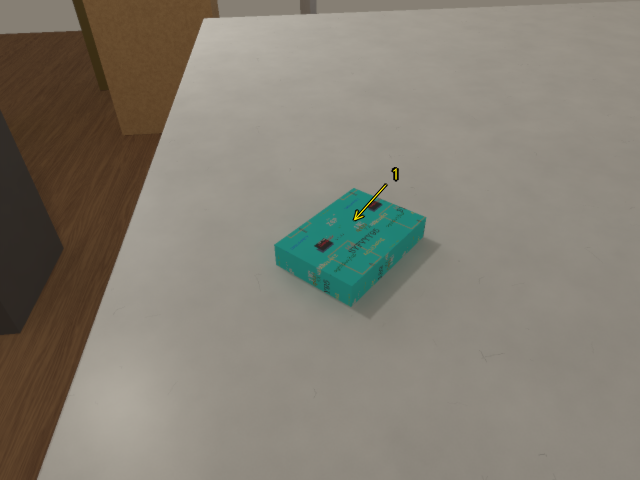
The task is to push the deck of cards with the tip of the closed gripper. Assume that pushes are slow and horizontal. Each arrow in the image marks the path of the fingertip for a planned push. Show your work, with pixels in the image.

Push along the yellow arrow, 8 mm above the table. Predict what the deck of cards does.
Center of mass: (352, 240)
Path: (385, 185) to (354, 219)
Looking along the push, its line passes 12 mm right of the center of mass.
Pushing on the right turns it counterclockwise.
Answer: It slides, and turns counterclockwise by about 5° (seen from above).
